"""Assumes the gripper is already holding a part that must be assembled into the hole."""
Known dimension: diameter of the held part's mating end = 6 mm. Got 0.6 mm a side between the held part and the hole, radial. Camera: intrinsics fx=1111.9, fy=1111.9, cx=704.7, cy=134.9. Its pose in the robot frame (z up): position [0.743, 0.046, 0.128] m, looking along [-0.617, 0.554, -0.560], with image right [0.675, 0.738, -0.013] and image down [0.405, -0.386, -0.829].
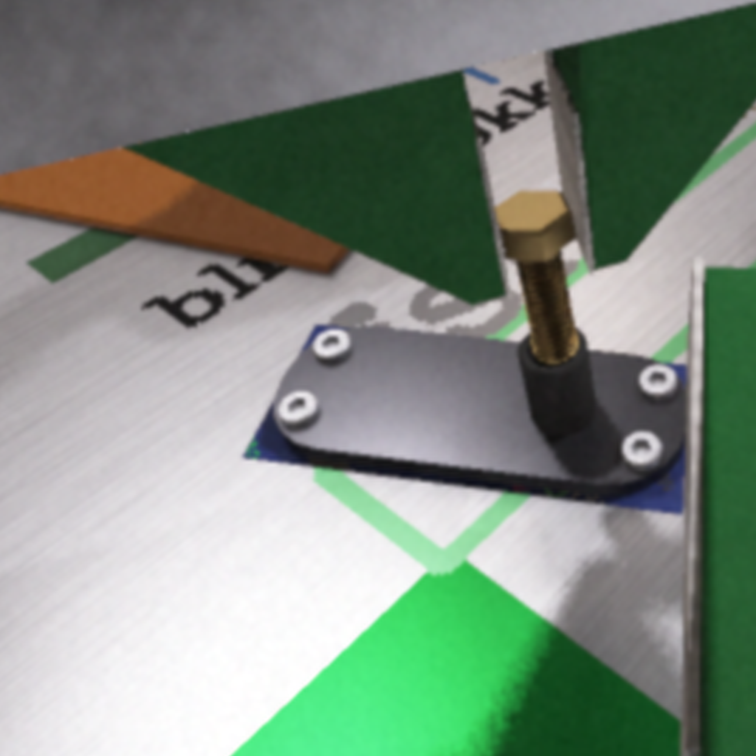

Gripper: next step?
Tilt the part's rear end 8° closer to the camera, pivoting on its tip. Shift the part 0.5 mm left and 4.8 mm farther from the camera. Then push it straight in.
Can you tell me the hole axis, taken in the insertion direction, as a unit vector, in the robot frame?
[-0.06, 0.08, -1.00]
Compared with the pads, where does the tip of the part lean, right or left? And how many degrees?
0°
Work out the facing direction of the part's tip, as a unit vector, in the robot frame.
[0.07, 0.02, -1.00]
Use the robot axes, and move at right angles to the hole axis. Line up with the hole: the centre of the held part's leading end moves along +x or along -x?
-x
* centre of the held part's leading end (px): [556, 348]
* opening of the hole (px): [552, 346]
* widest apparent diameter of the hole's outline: 53 px
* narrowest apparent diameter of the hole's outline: 40 px
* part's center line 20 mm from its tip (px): [532, 225]
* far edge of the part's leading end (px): [553, 333]
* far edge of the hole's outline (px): [549, 327]
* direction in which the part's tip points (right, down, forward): [0.07, 0.85, 0.52]
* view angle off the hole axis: 41°
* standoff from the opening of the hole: 5.2 mm
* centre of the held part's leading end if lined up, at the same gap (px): [547, 321]
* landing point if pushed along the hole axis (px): [560, 373]
